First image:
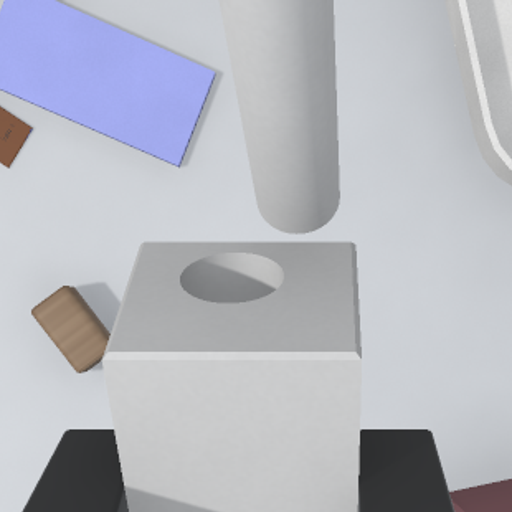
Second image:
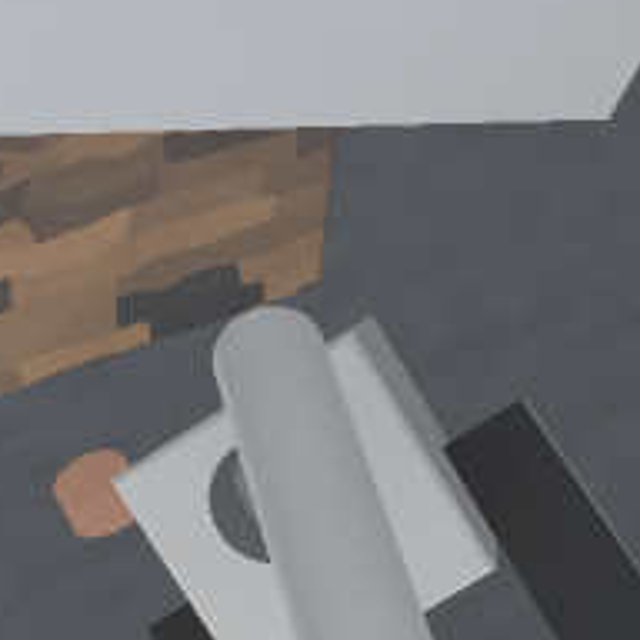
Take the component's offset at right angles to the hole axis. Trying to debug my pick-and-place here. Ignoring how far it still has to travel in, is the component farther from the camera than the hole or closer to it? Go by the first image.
Farther
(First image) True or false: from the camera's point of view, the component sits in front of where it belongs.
False
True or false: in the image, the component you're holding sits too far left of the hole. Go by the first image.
False
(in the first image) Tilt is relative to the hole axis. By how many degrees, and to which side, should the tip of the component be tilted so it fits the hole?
4° to the left
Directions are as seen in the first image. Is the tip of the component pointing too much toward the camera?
No
